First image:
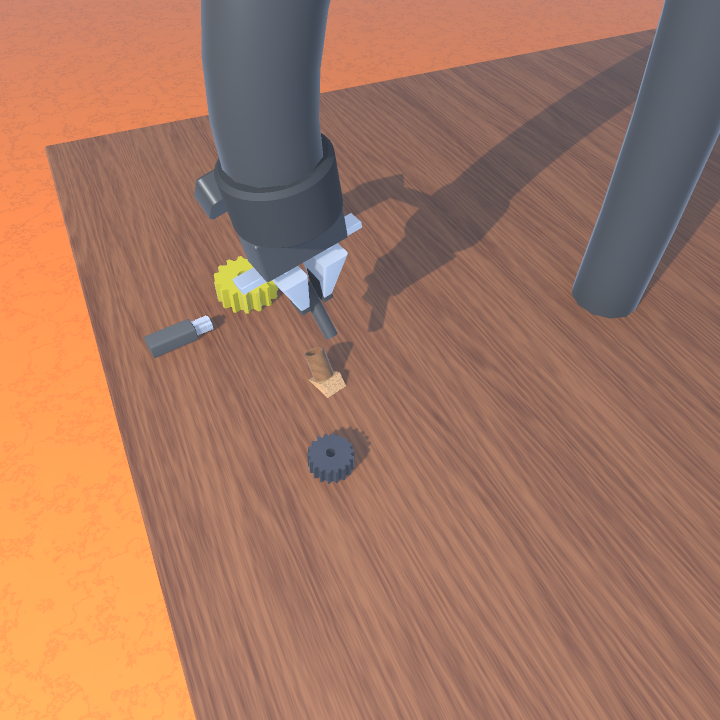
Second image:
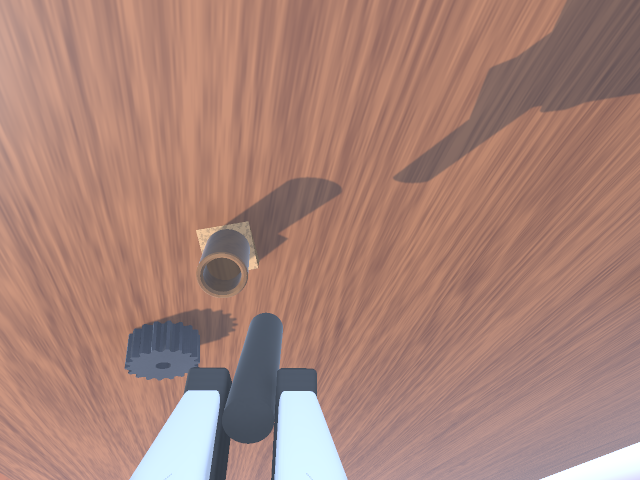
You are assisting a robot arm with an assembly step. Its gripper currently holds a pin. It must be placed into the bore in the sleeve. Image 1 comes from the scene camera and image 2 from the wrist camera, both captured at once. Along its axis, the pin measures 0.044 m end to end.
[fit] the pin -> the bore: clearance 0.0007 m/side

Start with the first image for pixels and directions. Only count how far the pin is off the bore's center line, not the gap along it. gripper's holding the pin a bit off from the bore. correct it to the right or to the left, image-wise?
to the left
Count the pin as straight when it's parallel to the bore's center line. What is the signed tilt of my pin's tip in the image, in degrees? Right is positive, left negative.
7°
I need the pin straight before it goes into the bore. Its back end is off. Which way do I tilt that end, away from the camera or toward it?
Toward the camera.
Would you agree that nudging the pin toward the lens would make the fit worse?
Yes
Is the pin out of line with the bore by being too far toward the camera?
Yes
